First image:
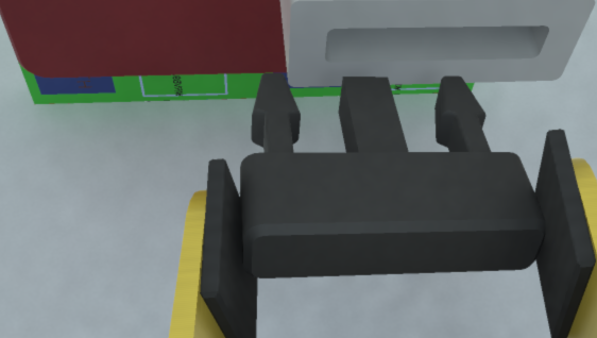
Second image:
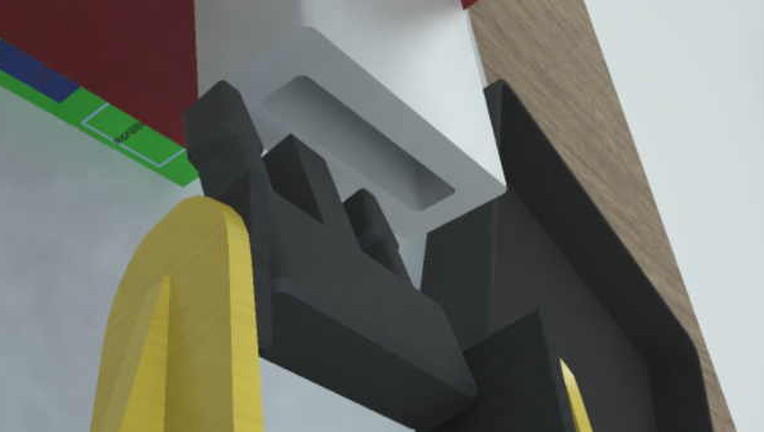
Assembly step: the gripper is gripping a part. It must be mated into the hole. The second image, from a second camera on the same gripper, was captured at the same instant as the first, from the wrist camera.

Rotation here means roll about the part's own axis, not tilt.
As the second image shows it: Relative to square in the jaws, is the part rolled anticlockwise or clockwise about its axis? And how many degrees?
Clockwise, 12 degrees
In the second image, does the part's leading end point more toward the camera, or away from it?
Away
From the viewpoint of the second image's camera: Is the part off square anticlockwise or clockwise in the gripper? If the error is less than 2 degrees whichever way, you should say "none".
Clockwise
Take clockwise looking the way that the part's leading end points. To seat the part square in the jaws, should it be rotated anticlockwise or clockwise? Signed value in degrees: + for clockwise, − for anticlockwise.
-12
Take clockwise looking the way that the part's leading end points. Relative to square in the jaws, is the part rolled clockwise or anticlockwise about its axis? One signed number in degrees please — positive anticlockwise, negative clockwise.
-12
